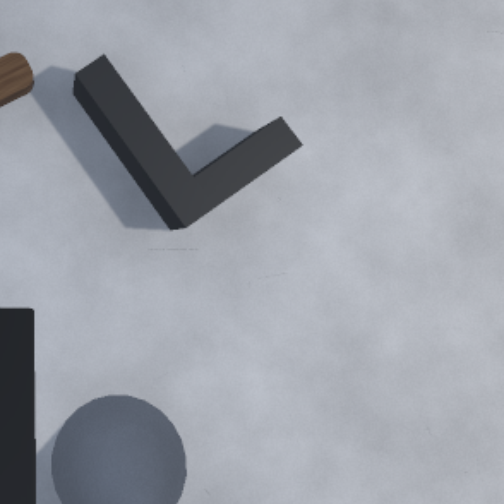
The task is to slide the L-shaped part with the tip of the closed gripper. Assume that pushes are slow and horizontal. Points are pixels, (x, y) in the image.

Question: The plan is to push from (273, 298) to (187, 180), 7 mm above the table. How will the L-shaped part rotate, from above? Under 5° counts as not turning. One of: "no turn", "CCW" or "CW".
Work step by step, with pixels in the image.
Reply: In the image, it goes mostly up.
The center of mass is at (174, 153). Projected to the push's height, it's at (169, 156).
The push's line passes through the center of mass.
Pushing up, through the center of mass, slides it with almost no turn.
Answer: no turn
